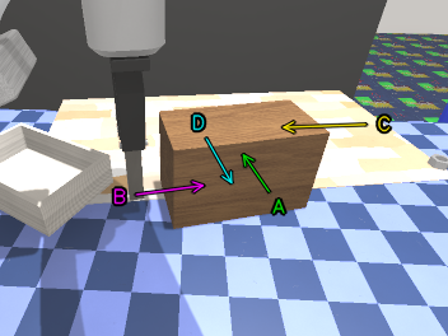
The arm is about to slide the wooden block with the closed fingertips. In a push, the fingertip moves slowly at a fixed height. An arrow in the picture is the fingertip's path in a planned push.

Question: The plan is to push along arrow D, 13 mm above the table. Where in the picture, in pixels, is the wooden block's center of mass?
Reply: (234, 160)

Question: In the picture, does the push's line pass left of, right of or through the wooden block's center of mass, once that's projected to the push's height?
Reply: Through it

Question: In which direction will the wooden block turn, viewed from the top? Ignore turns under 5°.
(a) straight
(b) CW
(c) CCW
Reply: a
